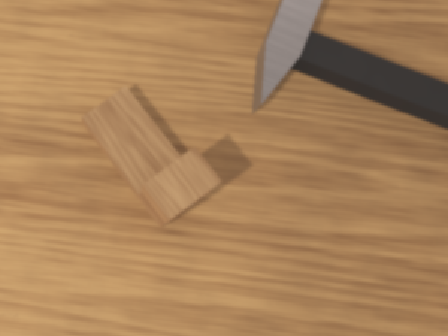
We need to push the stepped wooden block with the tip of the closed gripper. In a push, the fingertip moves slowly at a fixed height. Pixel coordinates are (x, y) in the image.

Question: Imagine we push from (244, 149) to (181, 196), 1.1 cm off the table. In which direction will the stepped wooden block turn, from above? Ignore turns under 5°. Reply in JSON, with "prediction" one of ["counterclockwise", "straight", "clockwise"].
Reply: {"prediction": "clockwise"}
